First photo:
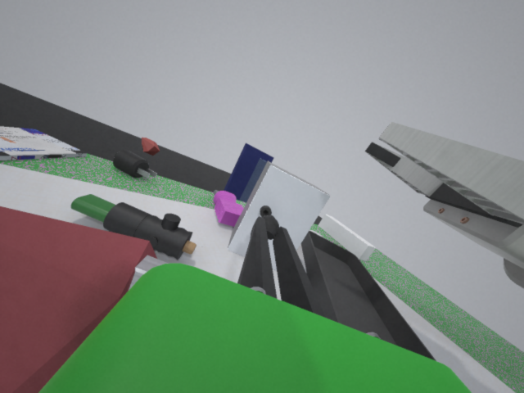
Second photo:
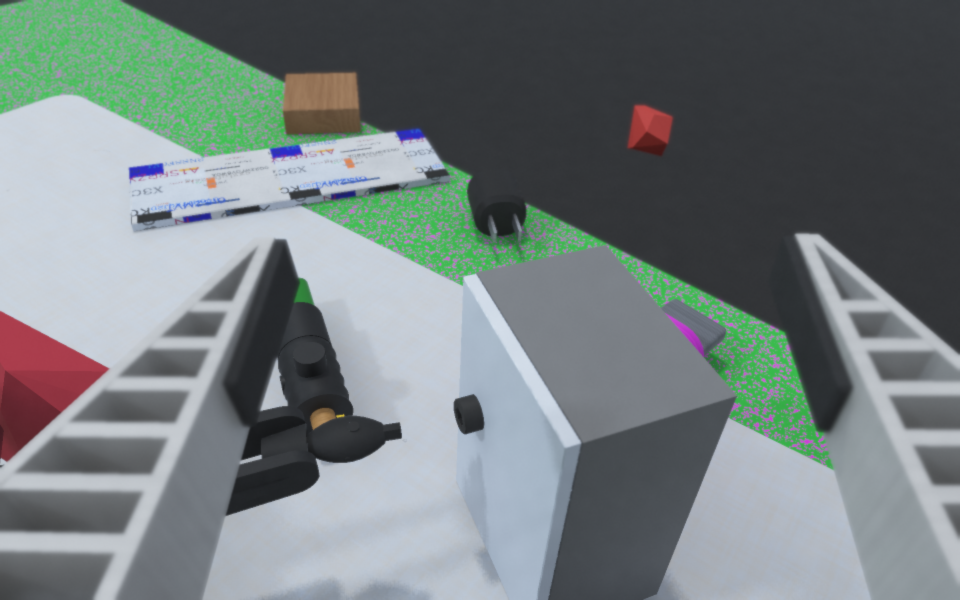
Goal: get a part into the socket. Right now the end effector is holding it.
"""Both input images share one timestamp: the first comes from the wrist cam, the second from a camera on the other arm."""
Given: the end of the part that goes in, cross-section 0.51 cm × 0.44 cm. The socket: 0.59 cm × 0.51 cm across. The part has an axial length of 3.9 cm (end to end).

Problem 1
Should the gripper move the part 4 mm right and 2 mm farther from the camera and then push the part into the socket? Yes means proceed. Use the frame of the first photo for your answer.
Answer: No. That move goes the wrong way. Tilt the part's back end 7 degrees right and 5 degrees farther from the camera, pivoting on its tip. Shift the part 4 mm left and 2 mm farther from the camera. Then slide it straight in.
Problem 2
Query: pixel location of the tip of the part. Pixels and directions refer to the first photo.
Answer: (271, 217)
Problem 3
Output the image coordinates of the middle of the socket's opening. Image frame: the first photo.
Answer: (265, 212)
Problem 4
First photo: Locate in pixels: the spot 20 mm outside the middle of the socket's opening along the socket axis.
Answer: (267, 220)
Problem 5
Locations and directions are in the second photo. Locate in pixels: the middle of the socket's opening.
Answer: (459, 417)
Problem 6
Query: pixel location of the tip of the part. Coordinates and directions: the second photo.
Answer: (400, 430)
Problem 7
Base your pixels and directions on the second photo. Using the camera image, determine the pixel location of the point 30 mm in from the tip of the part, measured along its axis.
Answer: (294, 447)
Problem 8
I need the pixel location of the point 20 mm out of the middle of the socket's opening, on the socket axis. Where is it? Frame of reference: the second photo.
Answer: (395, 434)
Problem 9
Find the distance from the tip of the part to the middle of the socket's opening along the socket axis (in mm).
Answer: 19 mm
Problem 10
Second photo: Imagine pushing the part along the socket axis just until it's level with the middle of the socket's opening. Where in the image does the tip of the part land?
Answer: (461, 413)
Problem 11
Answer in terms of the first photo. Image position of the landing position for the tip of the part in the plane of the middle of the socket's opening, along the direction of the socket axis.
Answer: (269, 210)
